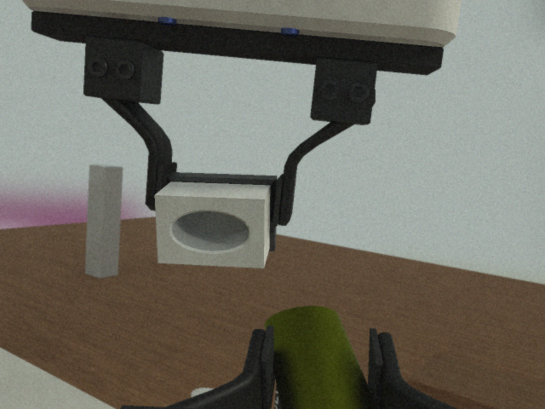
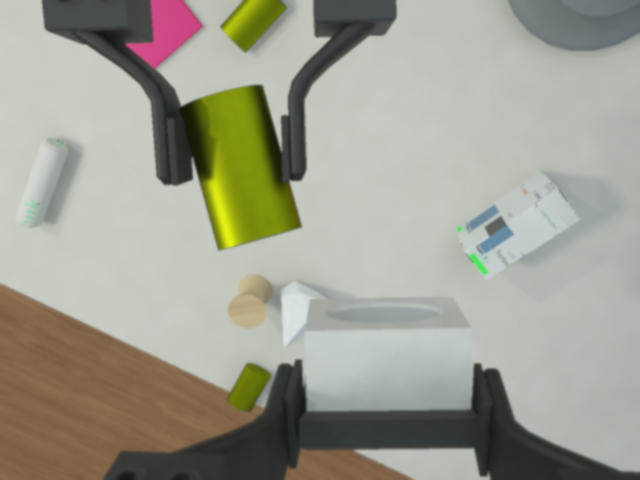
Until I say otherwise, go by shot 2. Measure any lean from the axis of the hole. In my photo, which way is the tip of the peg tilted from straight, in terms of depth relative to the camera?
Toward the camera
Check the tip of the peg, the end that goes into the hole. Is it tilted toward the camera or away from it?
Toward the camera
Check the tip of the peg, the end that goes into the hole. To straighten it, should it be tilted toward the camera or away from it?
Away from it
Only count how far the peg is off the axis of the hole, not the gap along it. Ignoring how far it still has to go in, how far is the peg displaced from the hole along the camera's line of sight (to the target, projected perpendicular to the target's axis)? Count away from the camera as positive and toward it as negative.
+21 mm
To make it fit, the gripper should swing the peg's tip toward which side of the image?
Left
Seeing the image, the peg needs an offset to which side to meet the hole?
The right
